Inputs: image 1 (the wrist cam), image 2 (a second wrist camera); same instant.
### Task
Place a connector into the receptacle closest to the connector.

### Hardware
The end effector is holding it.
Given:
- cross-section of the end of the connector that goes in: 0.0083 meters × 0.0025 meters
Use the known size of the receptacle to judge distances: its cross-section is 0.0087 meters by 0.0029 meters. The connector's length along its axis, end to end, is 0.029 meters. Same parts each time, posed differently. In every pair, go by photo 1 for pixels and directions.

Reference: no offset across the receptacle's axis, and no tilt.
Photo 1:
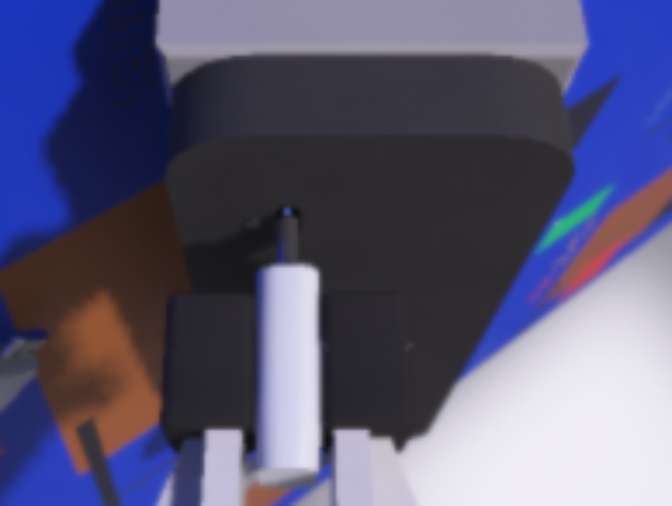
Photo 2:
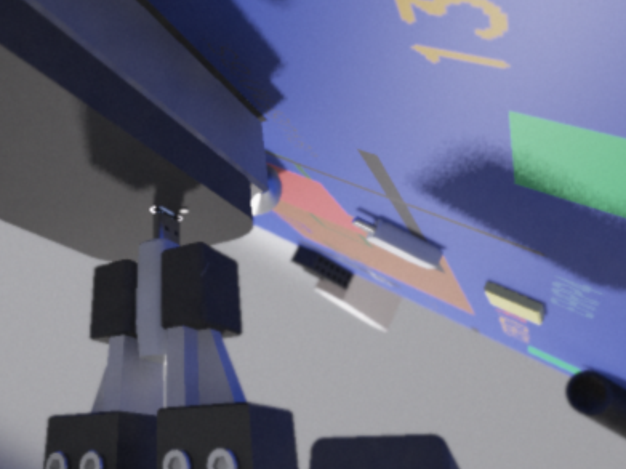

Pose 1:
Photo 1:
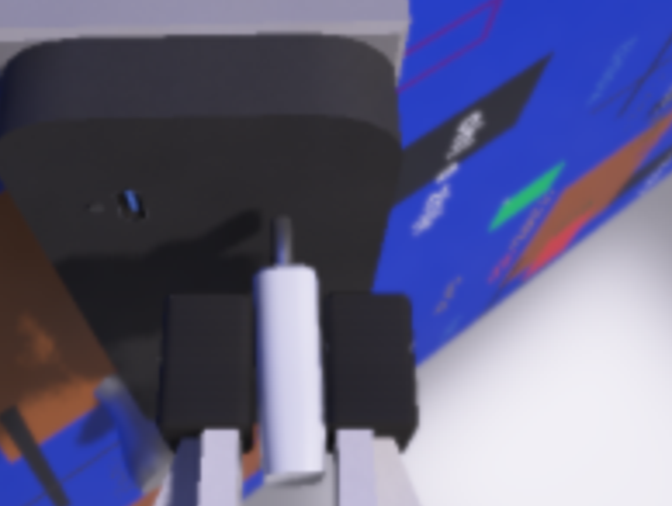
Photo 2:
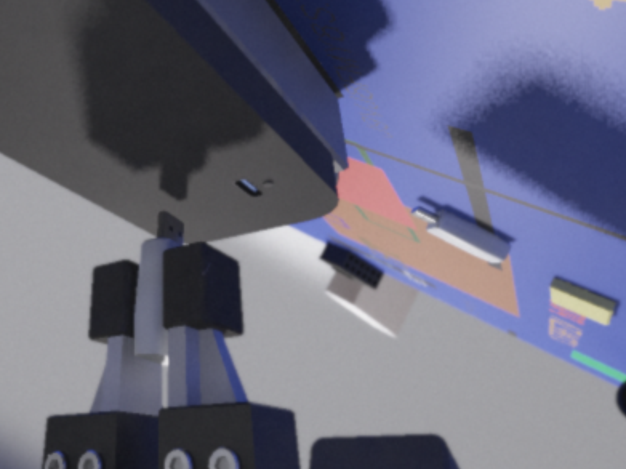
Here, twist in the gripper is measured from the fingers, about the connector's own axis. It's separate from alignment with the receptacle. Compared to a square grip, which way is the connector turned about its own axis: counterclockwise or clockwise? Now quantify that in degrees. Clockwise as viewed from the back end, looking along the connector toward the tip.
Clockwise, 2°

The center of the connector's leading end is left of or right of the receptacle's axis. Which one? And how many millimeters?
Right, 18.2 mm

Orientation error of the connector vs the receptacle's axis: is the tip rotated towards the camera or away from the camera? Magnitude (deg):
Towards, 1°

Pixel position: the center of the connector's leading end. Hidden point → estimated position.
(280, 227)

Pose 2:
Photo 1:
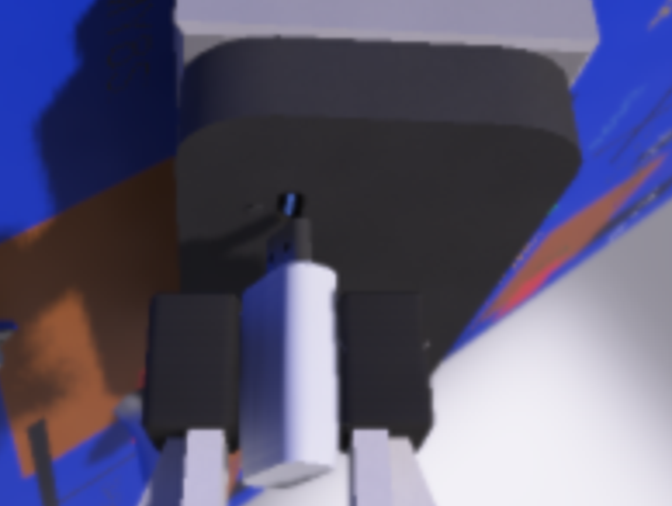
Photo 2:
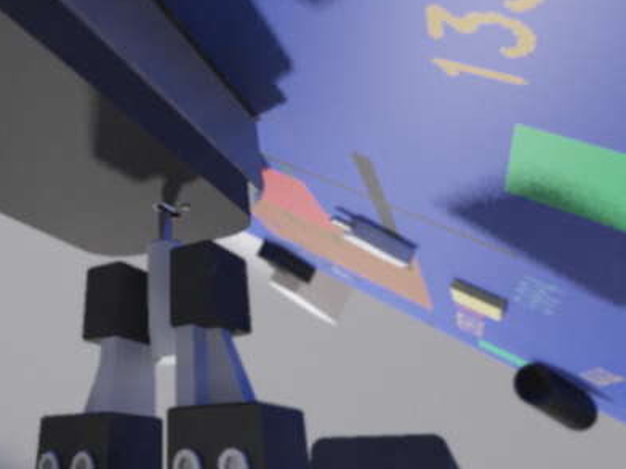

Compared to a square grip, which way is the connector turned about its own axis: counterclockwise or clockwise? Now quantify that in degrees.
Clockwise, 31°

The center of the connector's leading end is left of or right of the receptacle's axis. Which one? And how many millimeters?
Left, 0.3 mm

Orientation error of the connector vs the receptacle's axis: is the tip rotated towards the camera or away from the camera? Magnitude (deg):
Away, 2°

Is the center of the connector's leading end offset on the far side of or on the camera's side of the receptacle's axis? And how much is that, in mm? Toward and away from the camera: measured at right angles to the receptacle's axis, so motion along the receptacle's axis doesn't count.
Far side, 1.8 mm

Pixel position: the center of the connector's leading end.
(288, 230)

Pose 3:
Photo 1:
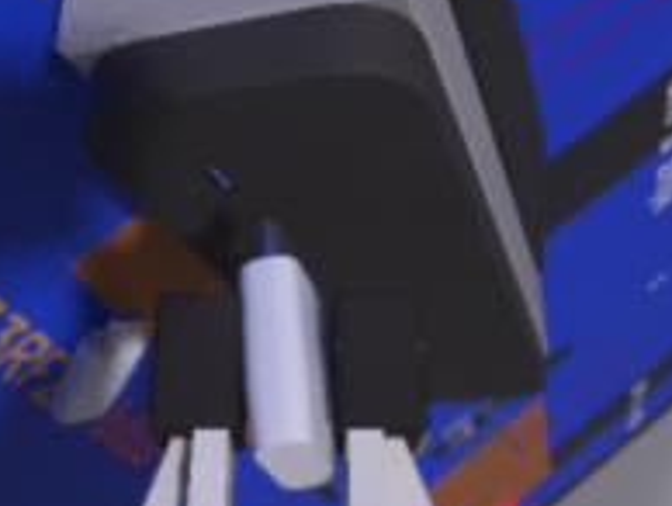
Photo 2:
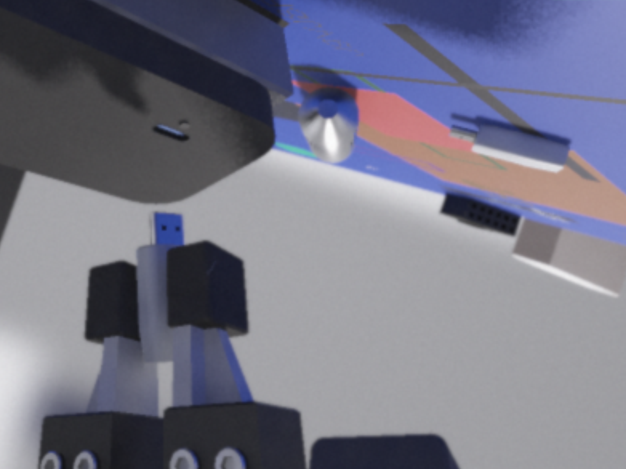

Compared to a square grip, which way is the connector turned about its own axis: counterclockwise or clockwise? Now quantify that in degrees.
Counterclockwise, 19°

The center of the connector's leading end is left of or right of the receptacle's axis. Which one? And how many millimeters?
Right, 7.7 mm

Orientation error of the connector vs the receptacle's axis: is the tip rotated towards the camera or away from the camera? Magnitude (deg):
Away, 12°

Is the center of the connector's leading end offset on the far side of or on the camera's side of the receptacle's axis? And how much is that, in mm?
Camera's side, 10.2 mm

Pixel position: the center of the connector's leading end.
(276, 236)
